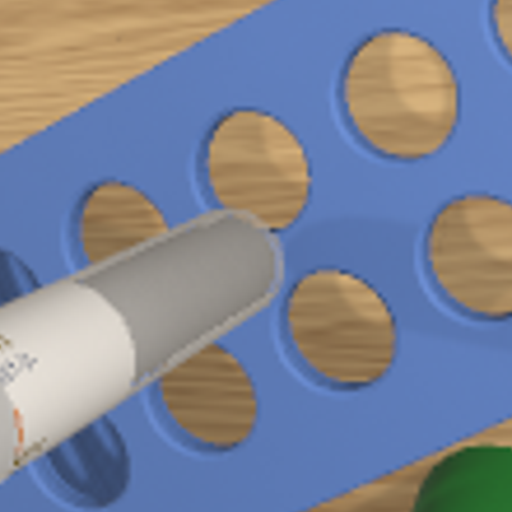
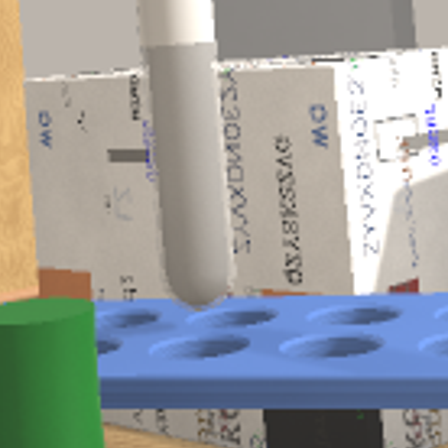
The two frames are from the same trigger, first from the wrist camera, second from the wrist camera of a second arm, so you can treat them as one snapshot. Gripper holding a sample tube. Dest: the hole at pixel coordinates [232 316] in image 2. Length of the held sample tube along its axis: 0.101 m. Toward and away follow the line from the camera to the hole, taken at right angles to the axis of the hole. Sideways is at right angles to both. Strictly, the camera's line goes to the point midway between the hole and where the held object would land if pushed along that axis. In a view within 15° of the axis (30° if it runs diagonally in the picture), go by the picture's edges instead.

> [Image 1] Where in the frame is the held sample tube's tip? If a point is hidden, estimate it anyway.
(250, 252)

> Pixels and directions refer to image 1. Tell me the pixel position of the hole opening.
(249, 174)

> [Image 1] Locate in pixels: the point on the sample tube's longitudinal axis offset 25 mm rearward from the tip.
(173, 295)

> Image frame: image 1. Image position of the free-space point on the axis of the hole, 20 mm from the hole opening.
(188, 201)

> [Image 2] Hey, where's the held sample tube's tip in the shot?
(200, 309)

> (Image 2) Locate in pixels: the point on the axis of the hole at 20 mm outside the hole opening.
(223, 213)

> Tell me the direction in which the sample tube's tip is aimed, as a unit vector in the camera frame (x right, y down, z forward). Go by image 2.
[0.08, 0.99, -0.08]

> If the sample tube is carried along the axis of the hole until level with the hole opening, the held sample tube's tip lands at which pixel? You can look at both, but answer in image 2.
(202, 327)

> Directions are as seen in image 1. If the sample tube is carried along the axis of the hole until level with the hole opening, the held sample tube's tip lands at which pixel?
(259, 247)

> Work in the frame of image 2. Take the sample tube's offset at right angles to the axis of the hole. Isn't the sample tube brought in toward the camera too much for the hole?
Yes
